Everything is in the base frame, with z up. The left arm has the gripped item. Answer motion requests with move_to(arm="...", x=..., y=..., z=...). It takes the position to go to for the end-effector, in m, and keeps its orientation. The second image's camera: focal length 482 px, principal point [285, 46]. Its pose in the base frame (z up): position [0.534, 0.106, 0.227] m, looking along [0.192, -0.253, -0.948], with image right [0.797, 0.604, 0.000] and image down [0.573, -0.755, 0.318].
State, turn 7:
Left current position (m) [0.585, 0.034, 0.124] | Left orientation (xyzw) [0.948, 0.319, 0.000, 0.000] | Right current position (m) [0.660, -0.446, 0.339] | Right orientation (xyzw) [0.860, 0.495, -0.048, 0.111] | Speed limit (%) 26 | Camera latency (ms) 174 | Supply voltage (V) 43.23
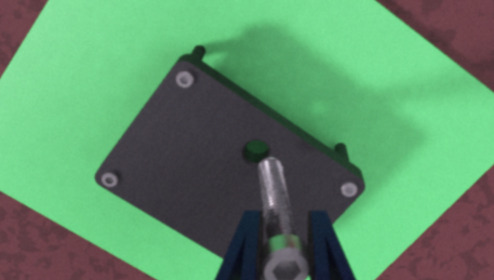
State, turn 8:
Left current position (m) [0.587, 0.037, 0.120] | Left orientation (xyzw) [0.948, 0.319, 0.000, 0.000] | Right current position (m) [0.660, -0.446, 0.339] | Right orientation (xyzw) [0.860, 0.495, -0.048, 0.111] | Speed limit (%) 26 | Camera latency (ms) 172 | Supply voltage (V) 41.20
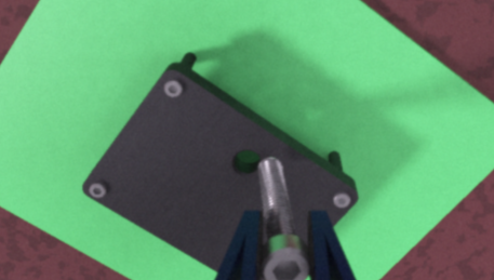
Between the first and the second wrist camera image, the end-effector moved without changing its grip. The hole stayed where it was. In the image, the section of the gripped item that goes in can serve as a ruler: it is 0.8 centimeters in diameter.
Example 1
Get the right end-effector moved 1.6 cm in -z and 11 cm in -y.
move_to(arm="right", x=0.660, y=-0.556, z=0.323)
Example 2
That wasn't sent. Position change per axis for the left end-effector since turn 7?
[0.002, 0.003, -0.004]
